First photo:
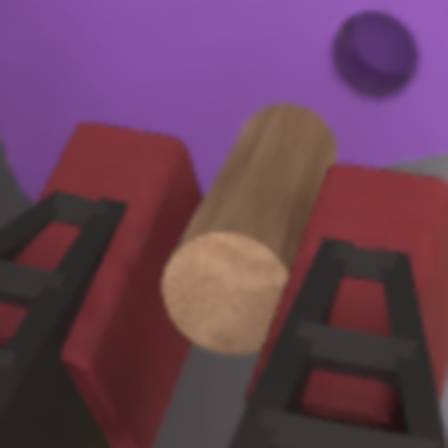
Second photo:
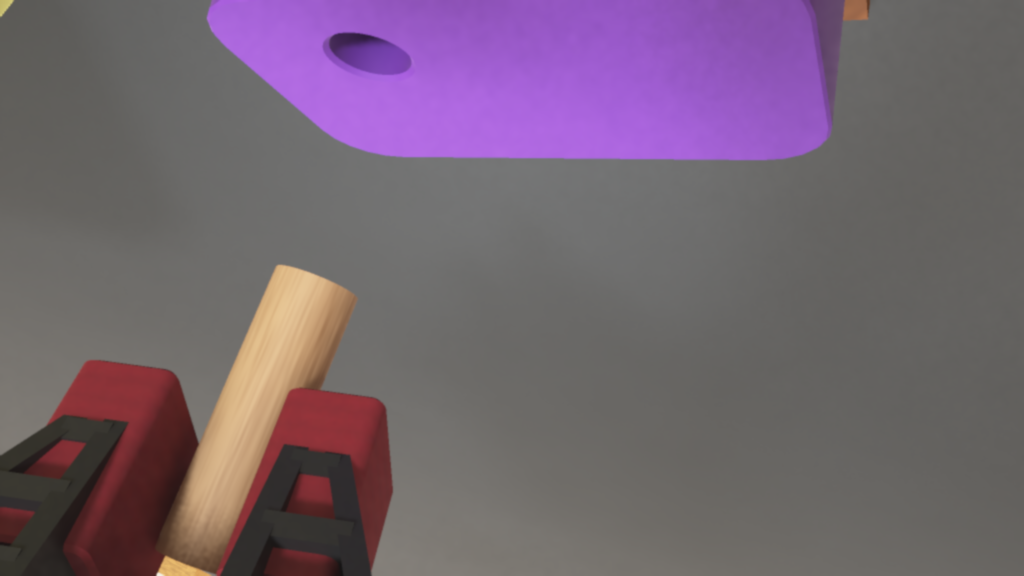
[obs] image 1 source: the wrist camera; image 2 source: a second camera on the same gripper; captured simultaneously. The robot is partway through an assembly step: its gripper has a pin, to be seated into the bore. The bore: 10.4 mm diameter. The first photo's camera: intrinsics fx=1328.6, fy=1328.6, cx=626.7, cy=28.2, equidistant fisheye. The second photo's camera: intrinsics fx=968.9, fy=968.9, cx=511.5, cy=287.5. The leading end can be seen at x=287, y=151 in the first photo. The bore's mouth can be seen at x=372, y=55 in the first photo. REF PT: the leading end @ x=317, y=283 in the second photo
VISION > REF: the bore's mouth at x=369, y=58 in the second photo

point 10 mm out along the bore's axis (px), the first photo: x=350, y=79
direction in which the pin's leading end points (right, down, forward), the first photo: [-0.11, -0.23, 0.97]
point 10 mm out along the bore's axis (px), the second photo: x=351, y=131
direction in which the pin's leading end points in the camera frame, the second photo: [0.34, -0.91, 0.22]
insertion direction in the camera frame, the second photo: [0.18, -0.95, 0.27]
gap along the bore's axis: 30 mm
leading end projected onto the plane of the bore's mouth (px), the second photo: x=374, y=52
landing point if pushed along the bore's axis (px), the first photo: x=364, y=68
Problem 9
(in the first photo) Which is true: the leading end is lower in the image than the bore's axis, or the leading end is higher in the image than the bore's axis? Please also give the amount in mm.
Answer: 2 mm lower
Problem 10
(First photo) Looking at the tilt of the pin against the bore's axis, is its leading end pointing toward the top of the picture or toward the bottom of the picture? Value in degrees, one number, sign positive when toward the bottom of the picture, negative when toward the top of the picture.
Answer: 0
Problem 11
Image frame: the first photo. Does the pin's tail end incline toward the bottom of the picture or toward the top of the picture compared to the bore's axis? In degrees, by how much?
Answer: 0 deg
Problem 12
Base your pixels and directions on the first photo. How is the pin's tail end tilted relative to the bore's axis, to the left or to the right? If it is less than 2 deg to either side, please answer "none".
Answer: right
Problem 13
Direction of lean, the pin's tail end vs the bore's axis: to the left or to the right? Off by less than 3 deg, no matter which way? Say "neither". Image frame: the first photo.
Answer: right
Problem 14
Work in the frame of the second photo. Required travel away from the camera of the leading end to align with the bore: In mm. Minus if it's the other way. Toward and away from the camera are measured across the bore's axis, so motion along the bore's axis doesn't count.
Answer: 2
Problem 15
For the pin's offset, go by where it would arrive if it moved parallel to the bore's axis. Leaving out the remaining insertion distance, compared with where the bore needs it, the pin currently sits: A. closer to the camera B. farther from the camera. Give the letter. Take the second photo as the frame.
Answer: A
